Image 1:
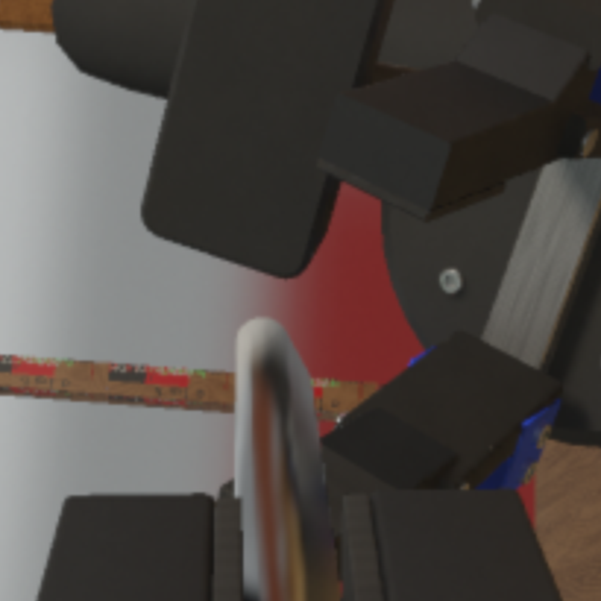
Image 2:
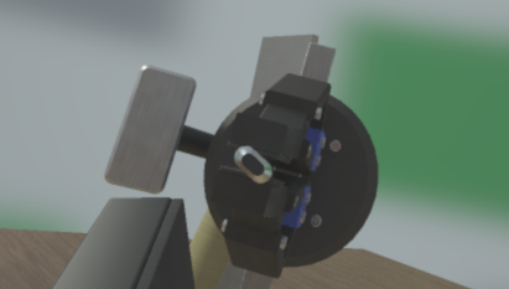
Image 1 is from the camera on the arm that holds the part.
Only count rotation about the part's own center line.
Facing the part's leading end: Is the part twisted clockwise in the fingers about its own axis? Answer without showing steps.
Yes
